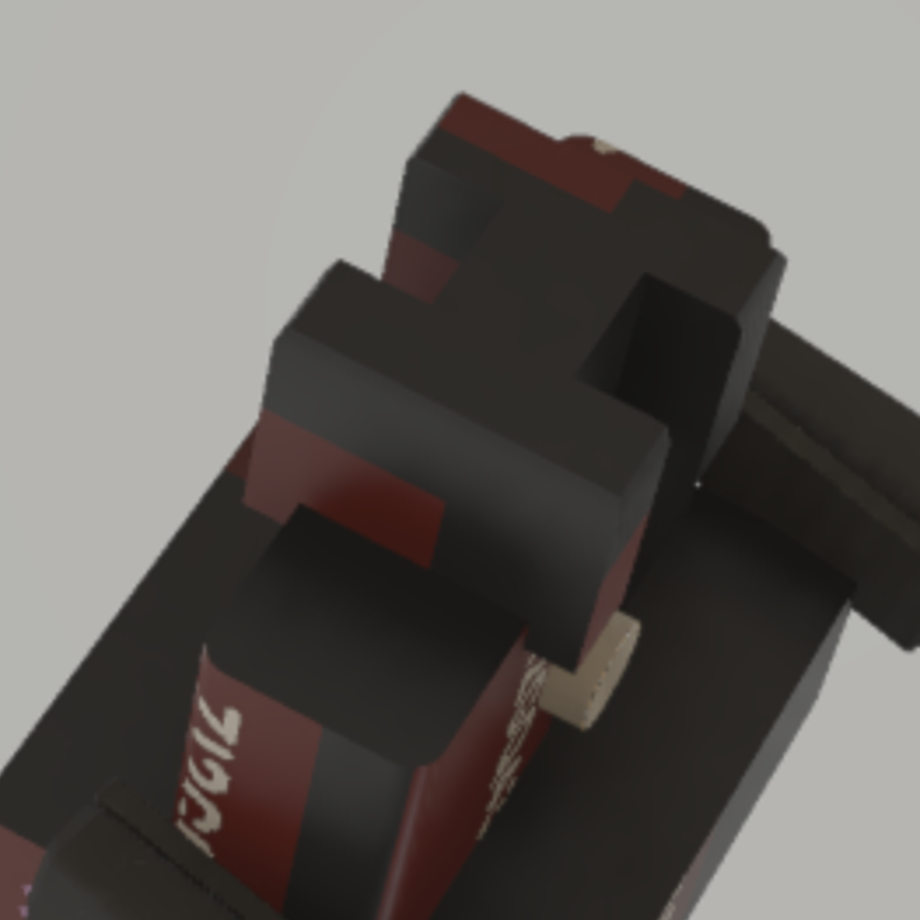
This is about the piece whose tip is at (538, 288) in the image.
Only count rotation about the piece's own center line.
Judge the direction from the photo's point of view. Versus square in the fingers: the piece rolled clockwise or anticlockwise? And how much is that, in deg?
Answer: 9° anticlockwise
